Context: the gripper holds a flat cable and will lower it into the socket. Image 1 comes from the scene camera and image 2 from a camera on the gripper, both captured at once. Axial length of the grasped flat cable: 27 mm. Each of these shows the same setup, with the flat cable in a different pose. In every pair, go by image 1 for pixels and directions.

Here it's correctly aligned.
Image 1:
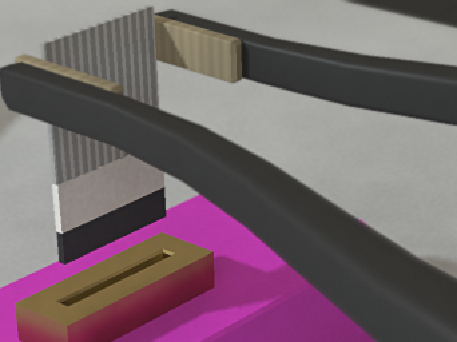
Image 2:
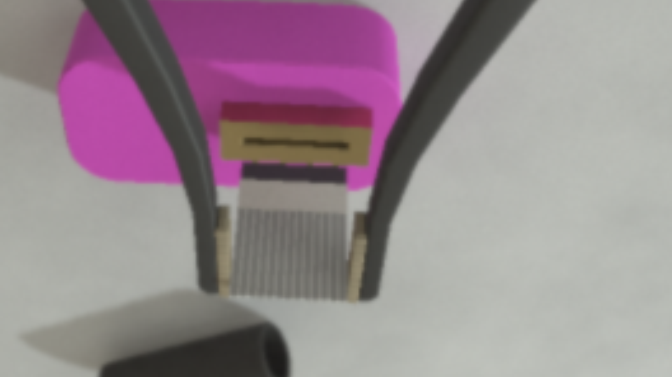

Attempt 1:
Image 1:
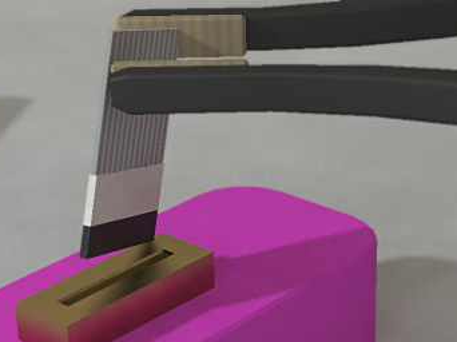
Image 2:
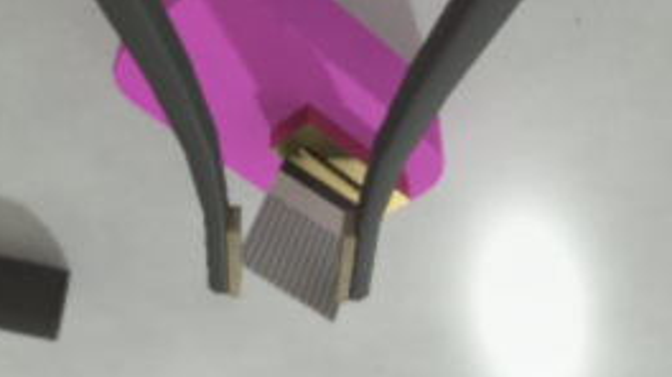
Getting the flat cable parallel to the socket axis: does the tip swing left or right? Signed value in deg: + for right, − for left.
11
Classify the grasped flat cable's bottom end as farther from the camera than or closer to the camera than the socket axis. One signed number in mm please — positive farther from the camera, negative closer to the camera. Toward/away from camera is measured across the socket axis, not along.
2.4
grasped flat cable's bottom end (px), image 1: (118, 248)
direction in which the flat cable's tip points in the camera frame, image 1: [-0.16, 0.94, 0.29]
